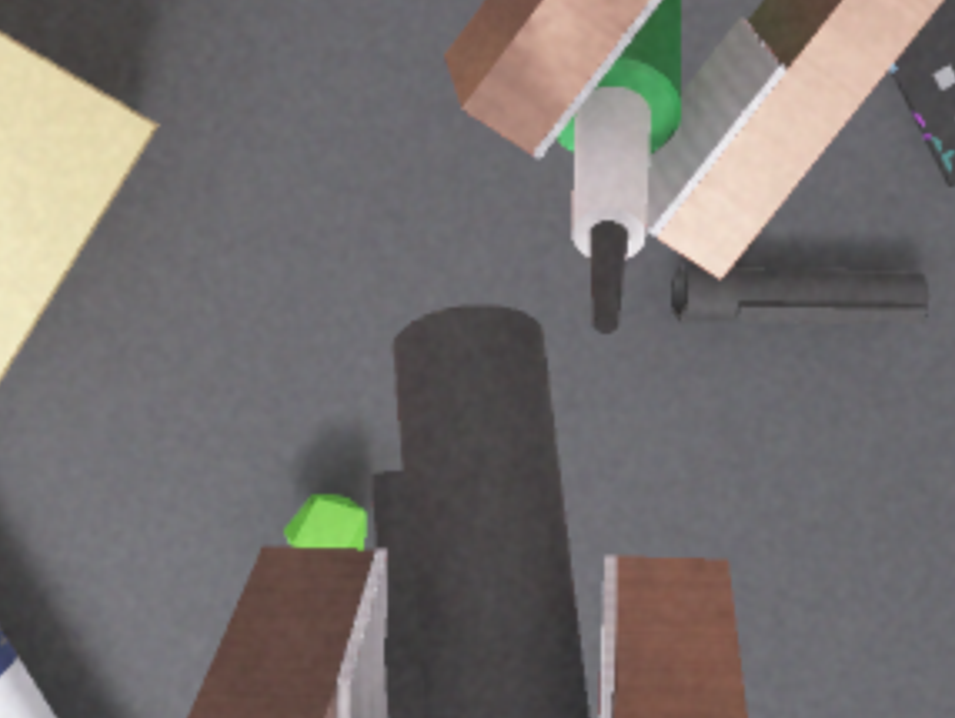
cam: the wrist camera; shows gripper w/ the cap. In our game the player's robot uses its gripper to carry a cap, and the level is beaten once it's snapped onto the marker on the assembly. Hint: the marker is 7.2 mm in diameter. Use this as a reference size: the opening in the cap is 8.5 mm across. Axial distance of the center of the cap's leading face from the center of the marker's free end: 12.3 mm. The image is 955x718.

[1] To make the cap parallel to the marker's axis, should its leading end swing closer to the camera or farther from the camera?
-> Farther
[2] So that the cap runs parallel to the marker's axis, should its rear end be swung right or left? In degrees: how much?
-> 9.6° left
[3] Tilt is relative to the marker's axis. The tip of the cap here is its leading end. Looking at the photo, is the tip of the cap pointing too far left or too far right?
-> It's pointing too far left.
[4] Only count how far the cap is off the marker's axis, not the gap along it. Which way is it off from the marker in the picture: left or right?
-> Left
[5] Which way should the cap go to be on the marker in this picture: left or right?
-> right
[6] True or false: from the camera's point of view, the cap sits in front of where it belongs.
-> True
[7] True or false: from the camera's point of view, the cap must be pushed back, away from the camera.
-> True
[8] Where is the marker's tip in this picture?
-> (605, 324)
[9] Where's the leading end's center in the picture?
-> (468, 337)
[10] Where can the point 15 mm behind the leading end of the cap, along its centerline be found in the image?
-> (486, 523)
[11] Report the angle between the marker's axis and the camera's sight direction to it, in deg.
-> 45.5
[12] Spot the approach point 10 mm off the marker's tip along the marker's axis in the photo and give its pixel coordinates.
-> (602, 413)
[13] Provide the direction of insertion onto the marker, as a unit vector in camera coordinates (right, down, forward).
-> [-0.01, -0.68, 0.74]
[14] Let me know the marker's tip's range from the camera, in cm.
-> 16.8 cm
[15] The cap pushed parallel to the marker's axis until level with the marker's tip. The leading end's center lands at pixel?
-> (479, 227)
